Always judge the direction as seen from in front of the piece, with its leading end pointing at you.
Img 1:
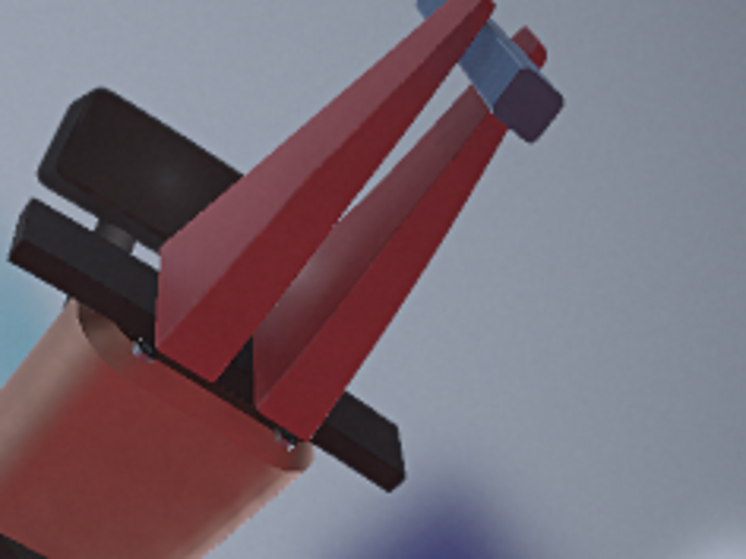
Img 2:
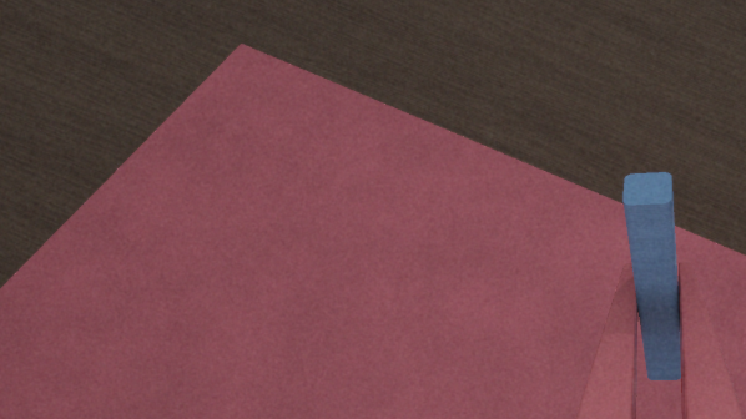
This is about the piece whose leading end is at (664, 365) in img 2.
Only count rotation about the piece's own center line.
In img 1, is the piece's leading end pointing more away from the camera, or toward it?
toward
